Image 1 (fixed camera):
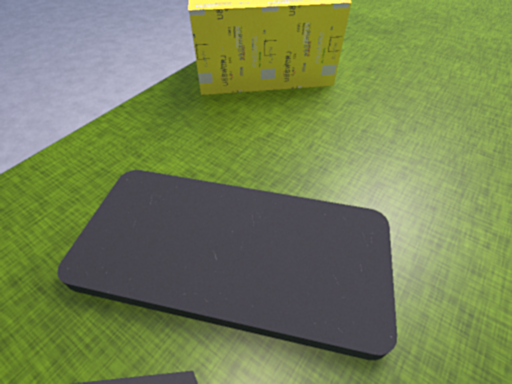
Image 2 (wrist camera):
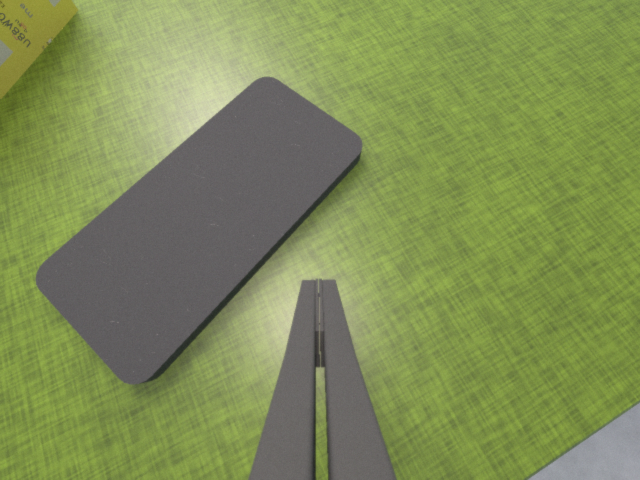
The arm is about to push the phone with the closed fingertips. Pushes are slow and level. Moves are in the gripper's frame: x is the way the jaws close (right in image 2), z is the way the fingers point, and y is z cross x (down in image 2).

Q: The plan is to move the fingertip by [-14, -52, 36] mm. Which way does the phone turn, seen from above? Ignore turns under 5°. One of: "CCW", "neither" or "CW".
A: CCW

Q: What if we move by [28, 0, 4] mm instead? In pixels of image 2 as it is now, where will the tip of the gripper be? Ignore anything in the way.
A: [377, 287]

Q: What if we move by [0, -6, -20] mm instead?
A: [319, 300]
